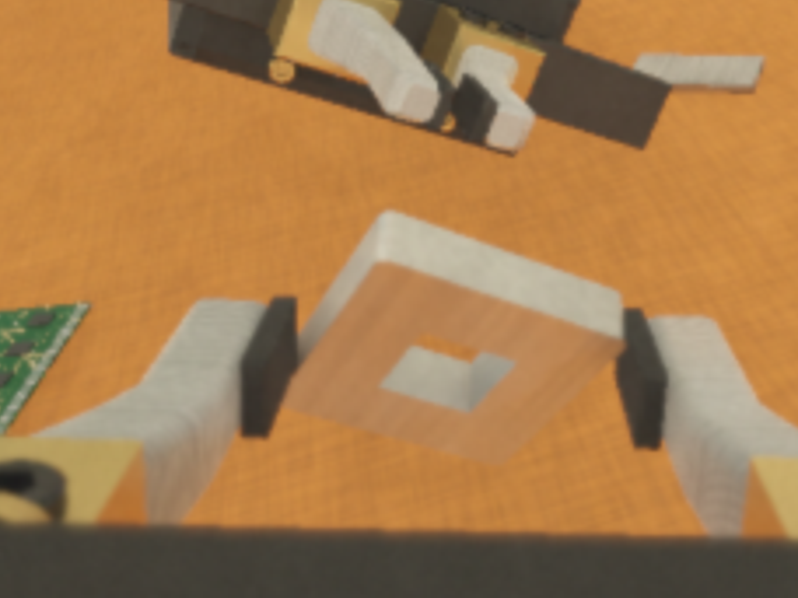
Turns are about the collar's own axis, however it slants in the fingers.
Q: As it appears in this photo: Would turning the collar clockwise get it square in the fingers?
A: No
